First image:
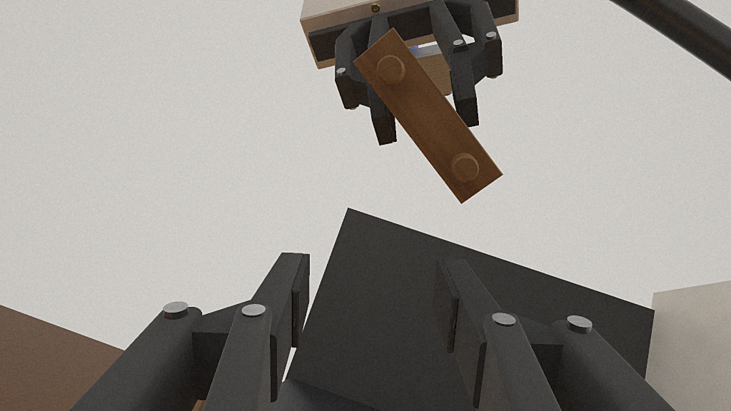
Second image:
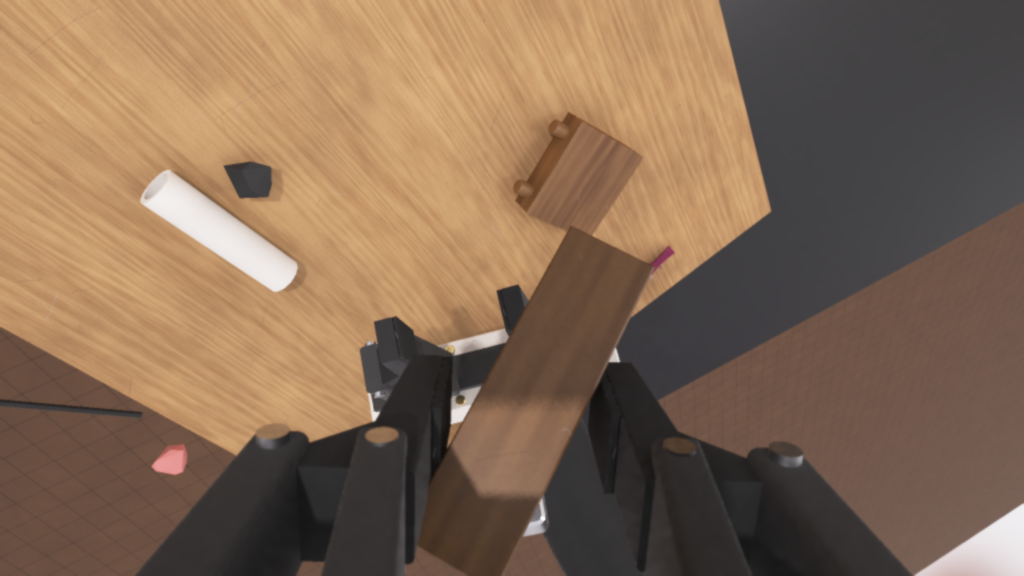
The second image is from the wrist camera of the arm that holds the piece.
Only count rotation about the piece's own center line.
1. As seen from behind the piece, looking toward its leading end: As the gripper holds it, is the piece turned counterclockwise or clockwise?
clockwise
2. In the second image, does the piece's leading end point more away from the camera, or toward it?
away
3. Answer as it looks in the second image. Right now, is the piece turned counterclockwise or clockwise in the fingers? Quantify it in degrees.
26° clockwise
